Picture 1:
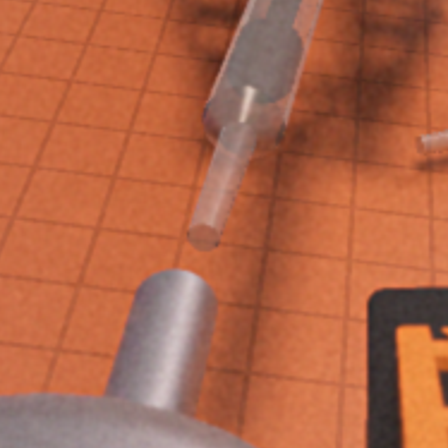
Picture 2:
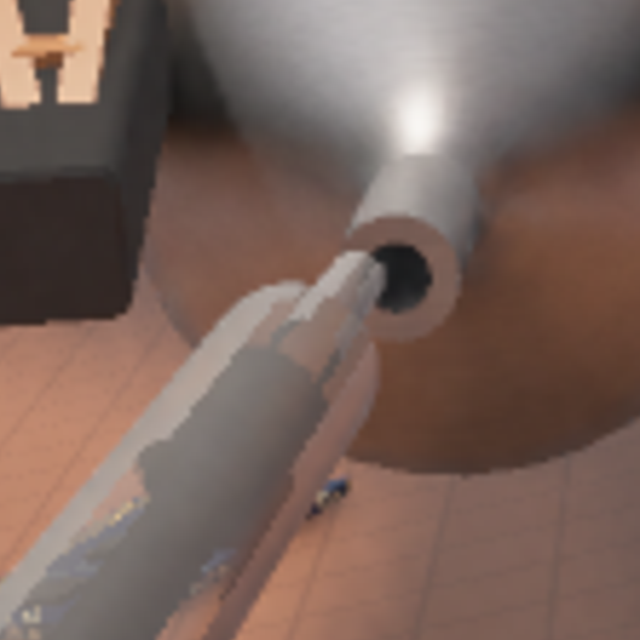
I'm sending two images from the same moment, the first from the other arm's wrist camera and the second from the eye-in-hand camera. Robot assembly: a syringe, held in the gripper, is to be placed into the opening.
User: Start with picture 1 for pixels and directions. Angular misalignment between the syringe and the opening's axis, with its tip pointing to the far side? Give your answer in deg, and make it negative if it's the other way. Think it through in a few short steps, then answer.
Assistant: Tip at (203,237)
30 mm back along its center line: (258,79)
If it were straight, that would be at (243,80)
The difference has a component of 4.9 px to the near side
At about 7.55 px/mm, that's 4.9 / 7.55 = 0.6 mm
Its rear end leans asin(0.6 / 30) = 1° that way, so its tip points to the far side
So: +1

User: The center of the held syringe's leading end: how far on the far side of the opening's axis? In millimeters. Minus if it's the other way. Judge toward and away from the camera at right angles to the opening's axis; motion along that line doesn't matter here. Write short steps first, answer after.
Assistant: Picture 1: tip at (203,237), opening at (176,305)
Picture 2: tip at (357,277), opening at (396,277)
Let g be the gap along the axis, d the offset away from picture 1's camera, and s the offset to the right in picture 1
s ≈ 0.9 mm
In picture 1 it looks 6.5 mm out along the axis: 0.63 g - 0.77 d = 6.5
In picture 2 it looks 0.8 mm out along the axis: 0.25 g + 0.73 d + 0.64 s = 0.8
Solving: g = 7.5 mm, d = -2.3 mm
So: -2.3

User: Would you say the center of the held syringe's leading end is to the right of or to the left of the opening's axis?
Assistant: Right
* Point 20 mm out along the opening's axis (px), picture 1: (209,180)
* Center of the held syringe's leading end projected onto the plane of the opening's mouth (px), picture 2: (370,248)
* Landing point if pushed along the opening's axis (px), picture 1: (190,288)
